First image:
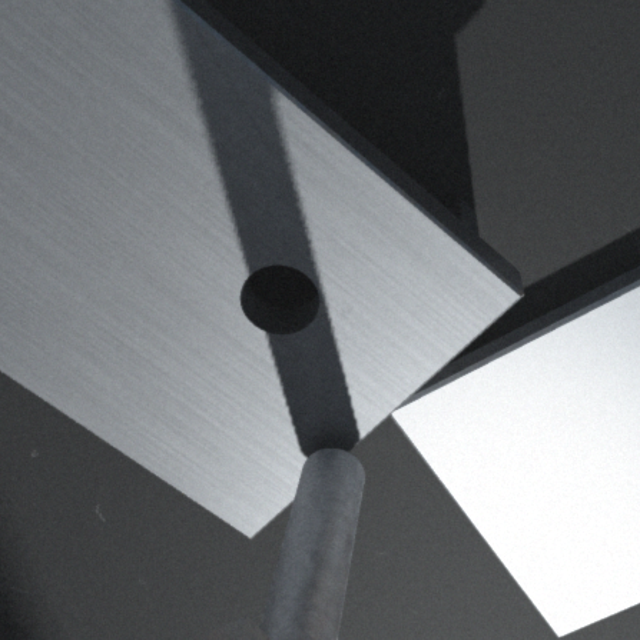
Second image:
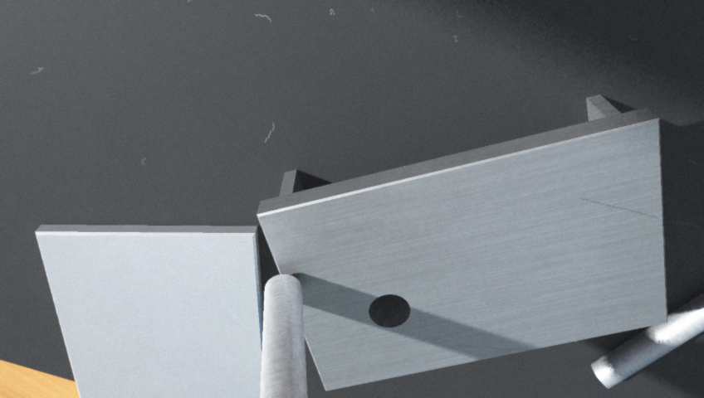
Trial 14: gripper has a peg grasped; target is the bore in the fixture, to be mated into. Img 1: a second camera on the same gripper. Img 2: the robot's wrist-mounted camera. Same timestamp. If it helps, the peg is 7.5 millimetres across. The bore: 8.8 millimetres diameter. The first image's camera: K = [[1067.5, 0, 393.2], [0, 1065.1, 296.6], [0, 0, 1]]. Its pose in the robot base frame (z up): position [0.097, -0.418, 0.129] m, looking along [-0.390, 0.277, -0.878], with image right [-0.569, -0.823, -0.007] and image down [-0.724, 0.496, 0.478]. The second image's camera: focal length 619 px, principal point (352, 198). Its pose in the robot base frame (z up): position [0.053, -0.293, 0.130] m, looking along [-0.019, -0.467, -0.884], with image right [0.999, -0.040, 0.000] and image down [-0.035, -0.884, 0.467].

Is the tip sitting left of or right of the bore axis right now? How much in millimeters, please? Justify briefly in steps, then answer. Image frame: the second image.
Tip at (283, 289), bore at (389, 311)
Gap along the axis ≈ 2.4 mm
Pushed straight in, it lands at (284, 282)
Its miss has a component of 105.9 px left
Scale that way ≈ 4.8 px/mm
Offset = 105.9 / 4.8 = 22.1 mm
Answer: Left, 22.1 mm

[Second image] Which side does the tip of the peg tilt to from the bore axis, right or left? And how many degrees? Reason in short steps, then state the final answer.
Tip at (283, 289)
20 mm back along its center line: (283, 357)
If it were straight, that would be at (272, 358)
The difference has a component of 11.6 px right
At about 5.77 px/mm, that's 11.6 / 5.77 = 2.0 mm
Its rear end leans asin(2.0 / 20) = 6° that way, so its tip points left
Answer: Left, 6 degrees

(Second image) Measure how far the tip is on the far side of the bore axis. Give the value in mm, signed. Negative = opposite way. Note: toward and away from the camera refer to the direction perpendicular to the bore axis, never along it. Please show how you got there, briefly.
The second image: tip at (283, 289), bore at (389, 311)
The first image: tip at (333, 475), bore at (279, 300)
Let g be the gap along the axis, d the offset away from the second image's camera, and s the offset to the right in the second image
s ≈ -22.1 mm
In the second image it looks -5.9 mm out along the axis: 0.62 g + 0.78 d + 0.11 s = -5.9
In the first image it looks 19.1 mm out along the axis: 0.49 g - 0.6 d - 0.63 s = 19.1
Solving: g = 2.6 mm, d = -6.5 mm
Answer: -6.5

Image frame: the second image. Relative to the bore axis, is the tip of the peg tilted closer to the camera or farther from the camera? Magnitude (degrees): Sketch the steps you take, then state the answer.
If it were straight, the peg would be seen about 37° from end-on
It's seen about 35° from end-on
Its rear end leans 37 - 35 = 2° closer to the camera, so its tip points farther from the camera
Answer: Farther, 2 degrees
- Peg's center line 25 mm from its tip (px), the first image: (302, 618)
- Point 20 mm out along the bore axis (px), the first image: (258, 402)
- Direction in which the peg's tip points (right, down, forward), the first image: [0.07, -0.41, 0.91]
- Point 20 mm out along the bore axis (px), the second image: (395, 379)
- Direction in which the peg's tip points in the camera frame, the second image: [-0.10, -0.45, 0.88]
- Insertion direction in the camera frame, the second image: [0.00, -0.47, 0.88]
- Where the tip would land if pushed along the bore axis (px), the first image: (334, 462)

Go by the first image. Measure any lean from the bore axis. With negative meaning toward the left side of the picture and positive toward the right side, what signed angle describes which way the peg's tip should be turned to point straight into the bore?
-4°

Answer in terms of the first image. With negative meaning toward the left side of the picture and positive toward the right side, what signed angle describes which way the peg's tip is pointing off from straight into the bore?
+4°

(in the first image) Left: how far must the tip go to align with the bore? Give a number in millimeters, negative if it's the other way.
8.8

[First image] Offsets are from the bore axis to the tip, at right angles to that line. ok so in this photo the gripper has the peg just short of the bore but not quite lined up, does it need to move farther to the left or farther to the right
farther to the left
